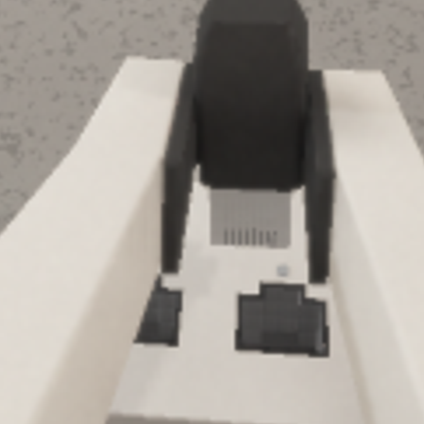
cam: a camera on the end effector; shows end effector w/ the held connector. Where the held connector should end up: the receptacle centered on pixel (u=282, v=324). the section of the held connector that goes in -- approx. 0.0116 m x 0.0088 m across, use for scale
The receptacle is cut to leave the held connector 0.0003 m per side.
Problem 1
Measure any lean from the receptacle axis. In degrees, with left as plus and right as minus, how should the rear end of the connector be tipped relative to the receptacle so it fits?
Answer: -2°
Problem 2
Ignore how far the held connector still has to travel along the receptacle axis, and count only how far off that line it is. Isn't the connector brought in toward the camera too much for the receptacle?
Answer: No
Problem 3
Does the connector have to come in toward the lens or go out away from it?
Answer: in
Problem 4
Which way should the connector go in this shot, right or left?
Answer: It should go right.
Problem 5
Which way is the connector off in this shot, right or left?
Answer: It's off to the left.
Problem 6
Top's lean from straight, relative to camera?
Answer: 9° away from the camera.
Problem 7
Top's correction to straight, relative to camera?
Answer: 9° toward the camera.
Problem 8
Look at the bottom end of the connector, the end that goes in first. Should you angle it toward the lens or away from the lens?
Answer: away
